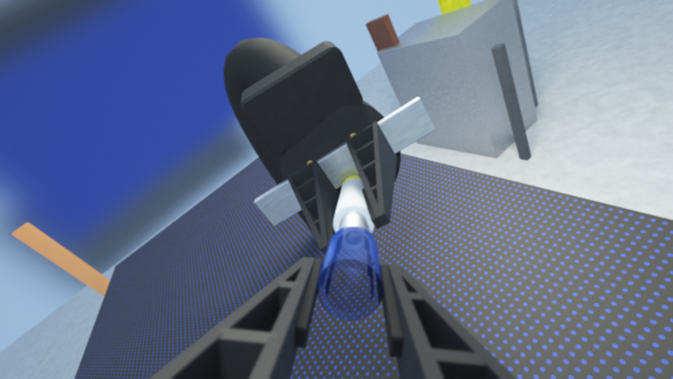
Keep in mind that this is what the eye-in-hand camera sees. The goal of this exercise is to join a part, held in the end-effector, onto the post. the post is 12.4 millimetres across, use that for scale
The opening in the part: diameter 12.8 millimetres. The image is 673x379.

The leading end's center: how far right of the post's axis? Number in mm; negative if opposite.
0

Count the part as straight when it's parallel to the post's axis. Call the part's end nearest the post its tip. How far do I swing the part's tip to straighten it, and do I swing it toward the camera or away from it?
2°, toward the camera

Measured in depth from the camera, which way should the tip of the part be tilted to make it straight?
Toward the camera

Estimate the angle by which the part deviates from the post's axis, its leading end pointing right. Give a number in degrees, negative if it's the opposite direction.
+1

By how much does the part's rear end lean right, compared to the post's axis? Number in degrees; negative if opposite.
-1
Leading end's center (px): [353, 249]
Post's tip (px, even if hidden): [353, 237]
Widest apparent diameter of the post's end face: 25 px
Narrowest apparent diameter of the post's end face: 23 px
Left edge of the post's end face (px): [340, 237]
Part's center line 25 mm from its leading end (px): [350, 281]
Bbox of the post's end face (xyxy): [340, 226, 365, 249]
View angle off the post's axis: 21°
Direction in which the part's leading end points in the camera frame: [0.09, -0.18, 0.98]
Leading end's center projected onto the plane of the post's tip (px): [353, 237]
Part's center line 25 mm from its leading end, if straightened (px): [351, 285]
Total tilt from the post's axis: 2°
